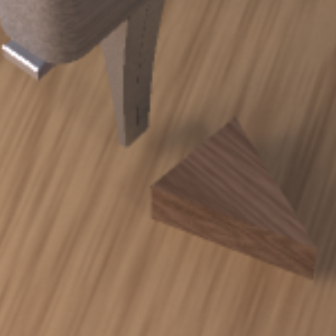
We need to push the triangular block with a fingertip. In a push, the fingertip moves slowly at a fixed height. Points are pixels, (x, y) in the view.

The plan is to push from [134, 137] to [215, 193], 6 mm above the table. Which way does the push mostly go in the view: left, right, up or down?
right

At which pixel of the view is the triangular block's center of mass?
[232, 199]

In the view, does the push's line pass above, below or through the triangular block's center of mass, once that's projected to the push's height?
Through it

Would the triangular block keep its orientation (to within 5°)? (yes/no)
yes
